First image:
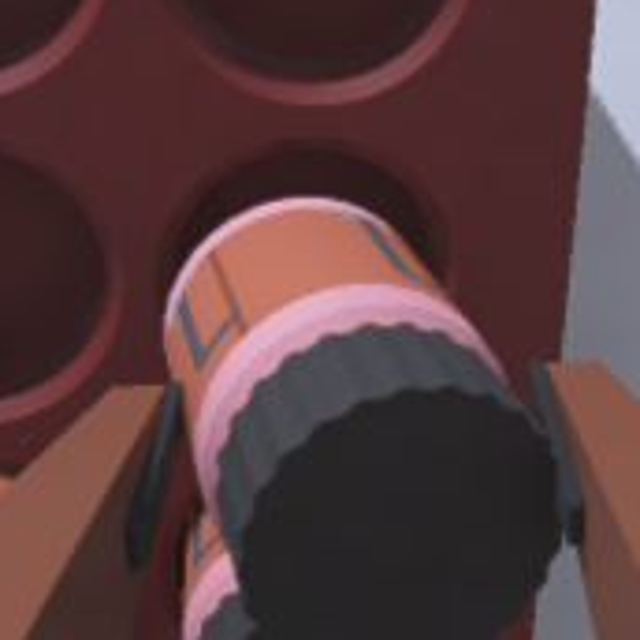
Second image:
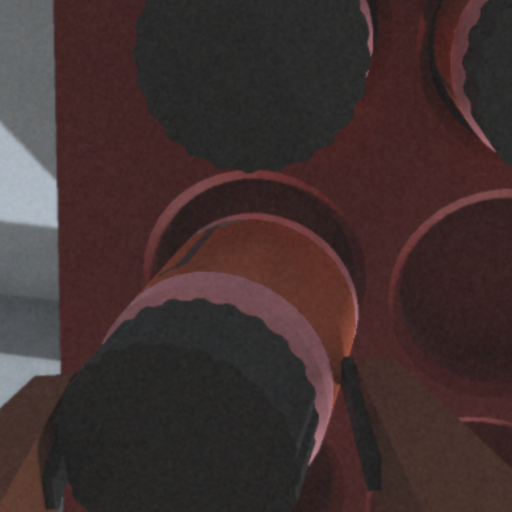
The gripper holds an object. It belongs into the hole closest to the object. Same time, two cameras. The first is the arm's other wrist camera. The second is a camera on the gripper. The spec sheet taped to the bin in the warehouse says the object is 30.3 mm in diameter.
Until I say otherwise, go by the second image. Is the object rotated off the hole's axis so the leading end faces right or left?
Right

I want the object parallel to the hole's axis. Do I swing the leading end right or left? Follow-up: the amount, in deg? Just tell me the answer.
Left, 9 degrees

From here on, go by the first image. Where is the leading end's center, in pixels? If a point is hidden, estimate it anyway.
(294,316)

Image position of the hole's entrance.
(308,281)

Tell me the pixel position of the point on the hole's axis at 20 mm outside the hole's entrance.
(321,356)

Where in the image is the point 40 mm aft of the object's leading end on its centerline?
(392,509)

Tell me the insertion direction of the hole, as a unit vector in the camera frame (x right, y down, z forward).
[-0.15, -0.32, 0.93]

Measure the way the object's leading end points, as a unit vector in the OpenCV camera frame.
[-0.29, -0.31, 0.90]

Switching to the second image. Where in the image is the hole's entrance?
(253,277)

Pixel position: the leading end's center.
(263,301)

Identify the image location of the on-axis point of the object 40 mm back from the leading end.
(186,436)

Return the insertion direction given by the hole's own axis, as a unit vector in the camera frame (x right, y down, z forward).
[0.09, -0.32, 0.94]

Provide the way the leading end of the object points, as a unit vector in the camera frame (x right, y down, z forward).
[0.24, -0.31, 0.92]

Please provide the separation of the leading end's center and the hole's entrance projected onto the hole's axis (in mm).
9.5 mm

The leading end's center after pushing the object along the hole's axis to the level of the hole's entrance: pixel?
(267,278)

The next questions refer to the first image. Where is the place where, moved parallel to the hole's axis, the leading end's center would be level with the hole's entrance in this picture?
(290,283)
